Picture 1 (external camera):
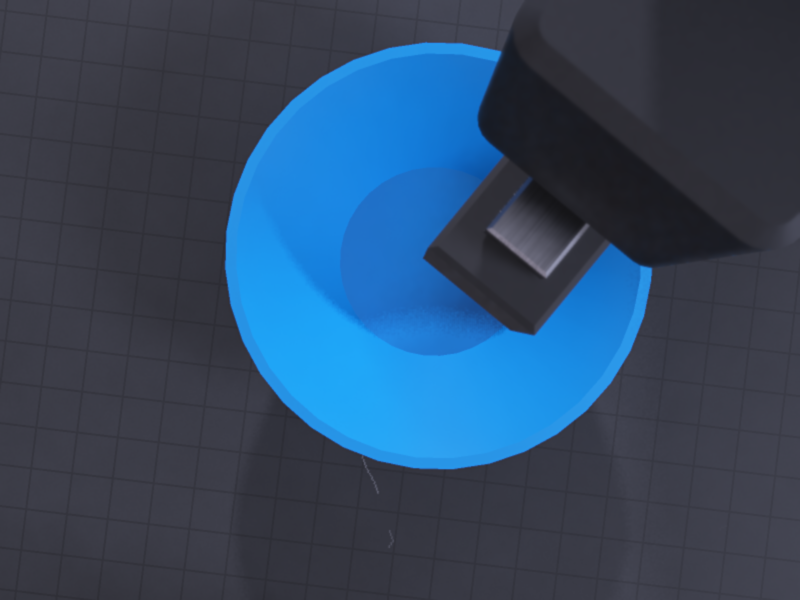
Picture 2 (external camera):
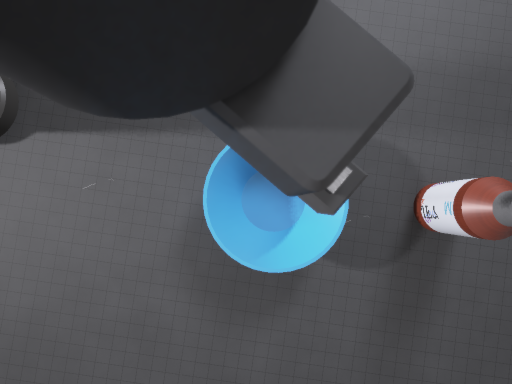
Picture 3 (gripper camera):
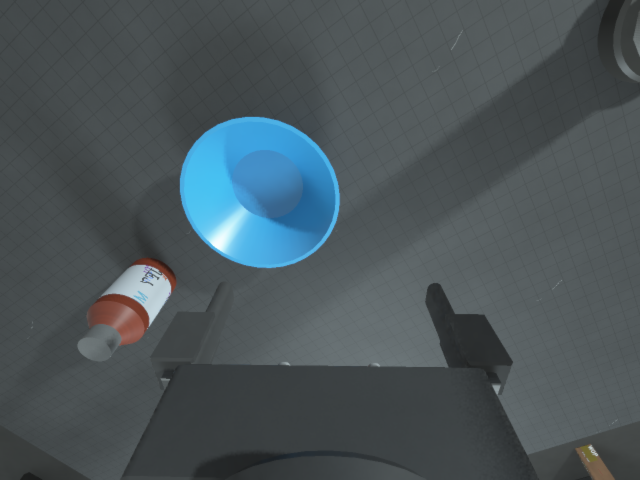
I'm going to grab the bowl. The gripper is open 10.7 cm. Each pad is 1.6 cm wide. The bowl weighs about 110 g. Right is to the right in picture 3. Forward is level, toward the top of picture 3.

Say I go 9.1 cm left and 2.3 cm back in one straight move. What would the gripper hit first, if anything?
Nothing
